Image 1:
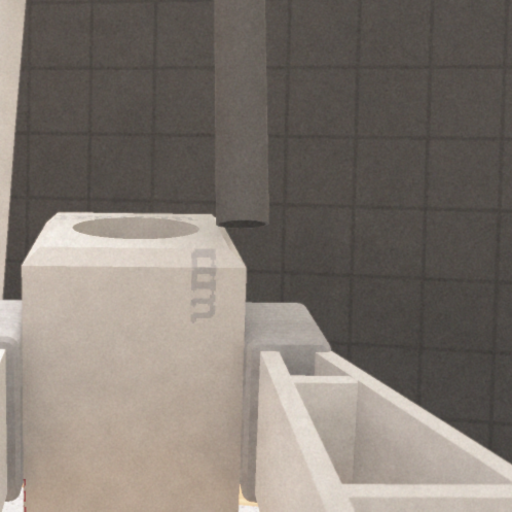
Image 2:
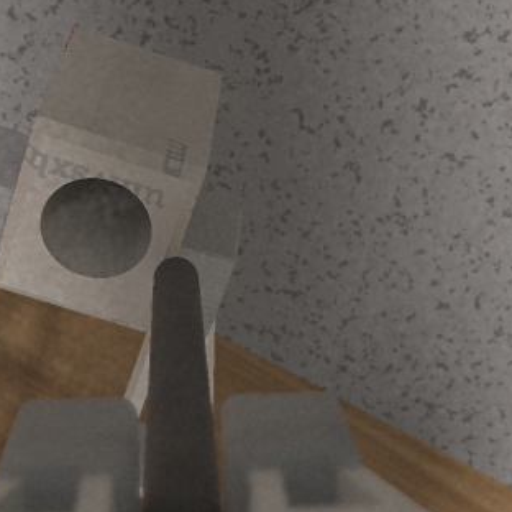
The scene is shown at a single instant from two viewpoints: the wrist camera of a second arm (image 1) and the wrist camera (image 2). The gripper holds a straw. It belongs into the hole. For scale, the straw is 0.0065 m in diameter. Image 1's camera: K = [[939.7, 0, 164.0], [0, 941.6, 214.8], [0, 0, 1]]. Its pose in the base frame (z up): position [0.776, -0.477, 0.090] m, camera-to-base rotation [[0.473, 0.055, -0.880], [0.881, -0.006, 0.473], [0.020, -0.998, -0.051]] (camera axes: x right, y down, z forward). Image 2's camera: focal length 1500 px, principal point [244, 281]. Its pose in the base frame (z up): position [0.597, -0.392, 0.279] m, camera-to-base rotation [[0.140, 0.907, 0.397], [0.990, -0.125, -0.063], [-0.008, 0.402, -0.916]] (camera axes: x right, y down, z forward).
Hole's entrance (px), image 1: [136, 227]
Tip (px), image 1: [242, 224]
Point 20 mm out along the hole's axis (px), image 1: [138, 65]
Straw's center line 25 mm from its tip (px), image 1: [239, 28]
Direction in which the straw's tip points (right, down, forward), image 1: [0.00, 0.99, -0.17]
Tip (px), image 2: [176, 279]
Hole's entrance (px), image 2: [96, 228]
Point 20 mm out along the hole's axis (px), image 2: [75, 299]
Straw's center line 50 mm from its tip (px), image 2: [178, 369]
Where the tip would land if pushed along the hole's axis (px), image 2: [176, 275]
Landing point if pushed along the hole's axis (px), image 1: [242, 233]
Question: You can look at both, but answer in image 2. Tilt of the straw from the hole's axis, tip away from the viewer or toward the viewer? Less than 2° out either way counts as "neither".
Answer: Away
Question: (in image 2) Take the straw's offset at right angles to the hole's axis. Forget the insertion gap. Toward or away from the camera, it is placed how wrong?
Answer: Too far away from the camera
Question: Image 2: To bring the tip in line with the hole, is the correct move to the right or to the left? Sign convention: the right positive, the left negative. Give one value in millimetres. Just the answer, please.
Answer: -13
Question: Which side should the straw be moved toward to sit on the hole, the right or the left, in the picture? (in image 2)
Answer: left
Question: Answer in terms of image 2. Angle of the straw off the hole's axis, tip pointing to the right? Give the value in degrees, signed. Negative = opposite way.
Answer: -1
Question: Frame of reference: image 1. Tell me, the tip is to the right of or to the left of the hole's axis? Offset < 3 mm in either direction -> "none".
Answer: Right
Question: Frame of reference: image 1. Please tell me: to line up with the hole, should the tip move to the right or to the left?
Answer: Left
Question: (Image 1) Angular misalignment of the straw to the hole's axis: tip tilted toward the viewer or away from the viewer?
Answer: Toward
